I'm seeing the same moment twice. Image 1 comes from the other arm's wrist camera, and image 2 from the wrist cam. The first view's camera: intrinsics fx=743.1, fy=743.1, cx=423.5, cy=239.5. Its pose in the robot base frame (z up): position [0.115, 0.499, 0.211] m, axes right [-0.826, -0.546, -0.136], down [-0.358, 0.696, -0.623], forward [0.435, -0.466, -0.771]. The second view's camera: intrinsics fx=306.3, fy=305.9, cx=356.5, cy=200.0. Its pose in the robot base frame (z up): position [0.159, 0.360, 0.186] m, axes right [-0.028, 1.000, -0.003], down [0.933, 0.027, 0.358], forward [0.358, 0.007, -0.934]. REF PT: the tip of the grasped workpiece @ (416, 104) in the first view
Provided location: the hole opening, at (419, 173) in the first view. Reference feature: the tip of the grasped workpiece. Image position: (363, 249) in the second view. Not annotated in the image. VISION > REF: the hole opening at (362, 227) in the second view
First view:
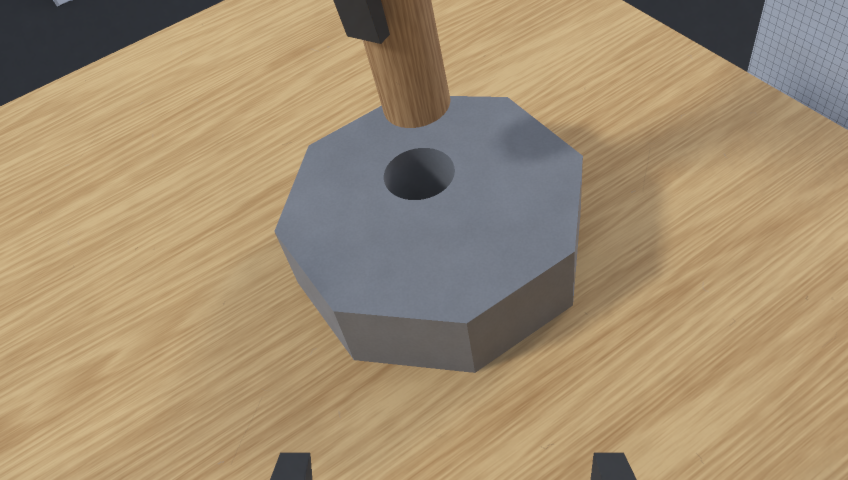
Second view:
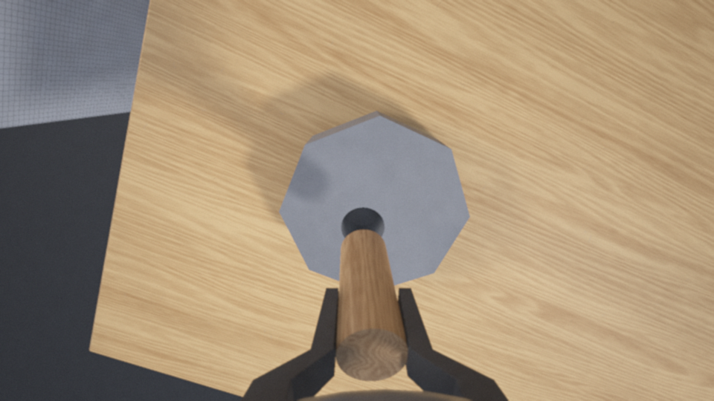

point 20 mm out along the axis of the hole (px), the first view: (410, 130)
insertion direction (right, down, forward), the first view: [0.14, 0.62, 0.77]
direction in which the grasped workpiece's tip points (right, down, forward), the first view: [0.17, 0.61, 0.77]

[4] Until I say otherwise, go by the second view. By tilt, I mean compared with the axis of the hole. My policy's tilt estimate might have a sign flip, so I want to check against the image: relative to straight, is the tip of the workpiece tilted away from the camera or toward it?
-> The tip is tilted toward the camera.

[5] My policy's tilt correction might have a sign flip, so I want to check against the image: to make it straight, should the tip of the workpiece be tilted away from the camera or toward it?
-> The tip should be tilted away from the camera.
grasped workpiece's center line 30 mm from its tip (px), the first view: (396, 22)
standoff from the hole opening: 32.3 mm
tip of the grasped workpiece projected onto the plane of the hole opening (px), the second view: (362, 220)

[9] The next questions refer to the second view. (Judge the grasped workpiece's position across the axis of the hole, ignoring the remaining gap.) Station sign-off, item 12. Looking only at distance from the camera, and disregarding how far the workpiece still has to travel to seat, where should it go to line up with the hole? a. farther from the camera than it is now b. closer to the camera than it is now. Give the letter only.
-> a

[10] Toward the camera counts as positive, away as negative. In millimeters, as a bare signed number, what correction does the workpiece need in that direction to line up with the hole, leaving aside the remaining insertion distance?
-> -4.4
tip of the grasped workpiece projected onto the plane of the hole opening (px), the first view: (430, 176)
